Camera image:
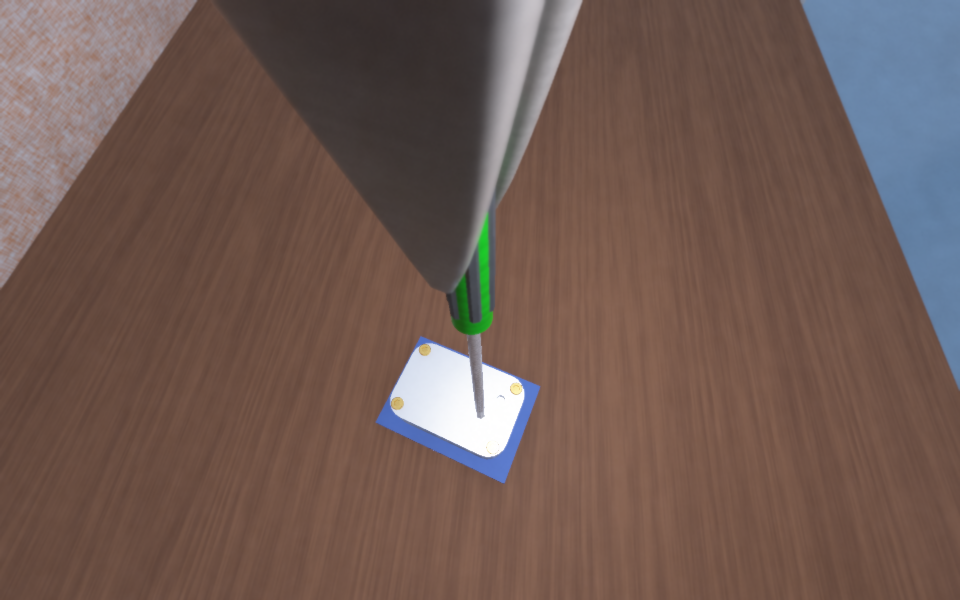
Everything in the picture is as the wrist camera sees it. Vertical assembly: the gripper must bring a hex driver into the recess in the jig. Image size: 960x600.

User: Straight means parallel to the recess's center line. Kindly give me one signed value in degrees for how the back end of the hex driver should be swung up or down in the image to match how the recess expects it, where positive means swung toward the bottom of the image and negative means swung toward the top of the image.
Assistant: +9°
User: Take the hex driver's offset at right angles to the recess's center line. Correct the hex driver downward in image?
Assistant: No
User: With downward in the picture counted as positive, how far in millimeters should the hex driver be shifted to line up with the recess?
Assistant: -11.3 mm
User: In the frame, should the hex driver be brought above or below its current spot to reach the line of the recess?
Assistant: Above
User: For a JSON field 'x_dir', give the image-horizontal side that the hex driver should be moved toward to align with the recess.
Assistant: right
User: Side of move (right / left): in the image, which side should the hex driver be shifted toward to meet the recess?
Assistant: Right
